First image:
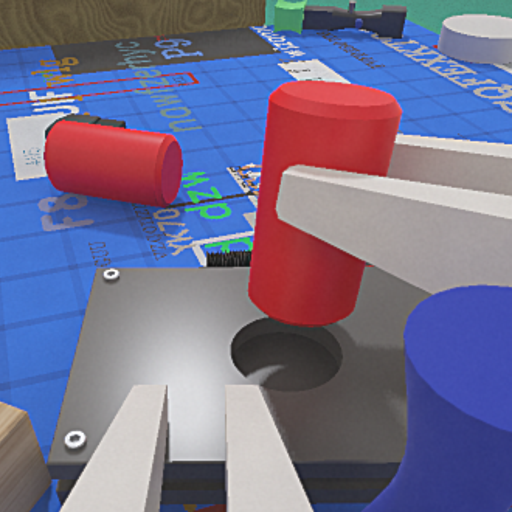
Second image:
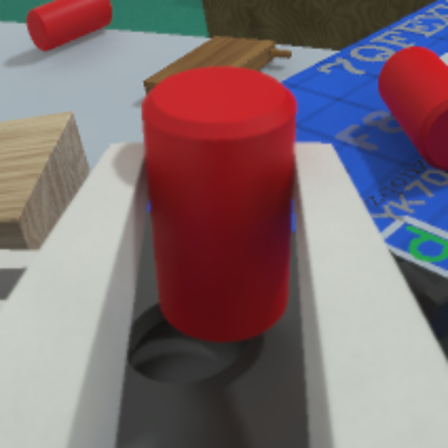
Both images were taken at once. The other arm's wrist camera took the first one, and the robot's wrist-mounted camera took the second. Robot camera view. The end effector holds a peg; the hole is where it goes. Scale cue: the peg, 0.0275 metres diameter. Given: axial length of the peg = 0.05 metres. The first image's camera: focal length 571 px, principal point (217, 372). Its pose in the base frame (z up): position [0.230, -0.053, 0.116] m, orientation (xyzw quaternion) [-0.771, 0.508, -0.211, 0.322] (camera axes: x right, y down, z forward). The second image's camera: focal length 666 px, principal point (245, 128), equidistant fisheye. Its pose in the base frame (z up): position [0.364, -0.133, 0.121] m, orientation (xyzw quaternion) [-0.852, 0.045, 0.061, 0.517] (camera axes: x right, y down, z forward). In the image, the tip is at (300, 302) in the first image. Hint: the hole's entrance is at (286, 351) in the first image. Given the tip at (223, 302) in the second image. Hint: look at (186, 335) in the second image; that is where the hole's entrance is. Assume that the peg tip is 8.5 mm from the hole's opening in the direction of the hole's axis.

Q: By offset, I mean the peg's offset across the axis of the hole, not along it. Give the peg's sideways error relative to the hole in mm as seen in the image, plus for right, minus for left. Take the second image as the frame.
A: +9.8 mm
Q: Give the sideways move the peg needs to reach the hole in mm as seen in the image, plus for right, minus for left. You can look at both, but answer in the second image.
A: -9.8 mm
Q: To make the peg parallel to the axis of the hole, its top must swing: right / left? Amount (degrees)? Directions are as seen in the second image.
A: 8.3 deg left
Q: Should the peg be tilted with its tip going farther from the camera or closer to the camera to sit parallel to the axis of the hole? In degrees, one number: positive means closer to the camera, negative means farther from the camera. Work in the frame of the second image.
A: 2.3
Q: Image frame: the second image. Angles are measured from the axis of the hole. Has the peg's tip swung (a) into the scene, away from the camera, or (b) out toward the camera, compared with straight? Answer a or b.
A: a
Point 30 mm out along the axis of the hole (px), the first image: (297, 250)
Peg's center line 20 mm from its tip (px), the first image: (313, 228)
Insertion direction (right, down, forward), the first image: [0.00, 0.71, 0.70]
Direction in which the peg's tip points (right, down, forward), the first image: [-0.07, 0.80, 0.60]
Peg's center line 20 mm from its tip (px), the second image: (221, 228)
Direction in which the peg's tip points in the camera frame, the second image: [0.00, 0.88, 0.47]
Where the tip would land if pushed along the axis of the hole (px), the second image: (230, 330)
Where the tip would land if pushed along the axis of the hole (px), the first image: (296, 327)
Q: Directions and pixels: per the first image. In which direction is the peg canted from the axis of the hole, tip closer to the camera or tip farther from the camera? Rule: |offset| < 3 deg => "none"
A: Closer
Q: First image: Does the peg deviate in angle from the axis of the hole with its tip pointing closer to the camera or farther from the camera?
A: Closer
